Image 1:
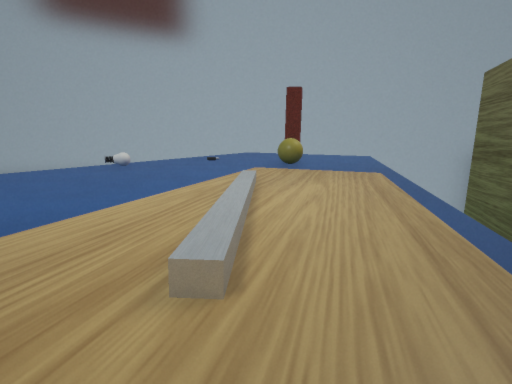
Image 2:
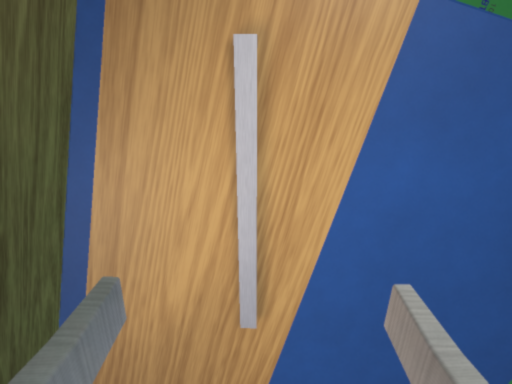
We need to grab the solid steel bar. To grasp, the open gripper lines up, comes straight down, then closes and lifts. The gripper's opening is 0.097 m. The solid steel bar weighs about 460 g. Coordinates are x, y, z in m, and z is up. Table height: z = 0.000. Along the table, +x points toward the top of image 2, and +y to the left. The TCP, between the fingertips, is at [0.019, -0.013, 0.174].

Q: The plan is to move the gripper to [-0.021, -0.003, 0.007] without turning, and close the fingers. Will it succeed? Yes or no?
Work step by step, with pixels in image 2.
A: Open fingertips: [193, 206] and [301, 208]
Their height above the table: 0.007 m
Way in: clear.
The fingers overlap it by 0.006 m from their tips.
Width at the pads: 0.016 m
Once gripped, the pads press on it head-on.
Weight: about 460 g
Center of mass: [247, 205], 0.002 m horizontally from the middle of where it's gripped
The pads can hold that.
Answer: Yes

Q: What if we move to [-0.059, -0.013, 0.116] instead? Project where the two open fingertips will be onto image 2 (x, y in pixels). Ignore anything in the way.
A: [179, 334] and [334, 338]

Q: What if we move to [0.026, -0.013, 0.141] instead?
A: [149, 237] and [364, 242]

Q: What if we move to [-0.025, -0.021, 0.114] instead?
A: [188, 288] and [352, 292]

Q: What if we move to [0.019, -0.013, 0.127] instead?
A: [160, 235] and [354, 240]

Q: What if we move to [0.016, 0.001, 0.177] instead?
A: [84, 311] and [353, 318]

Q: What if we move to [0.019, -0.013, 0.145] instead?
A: [148, 255] and [364, 261]

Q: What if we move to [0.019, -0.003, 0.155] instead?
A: [118, 267] and [347, 273]
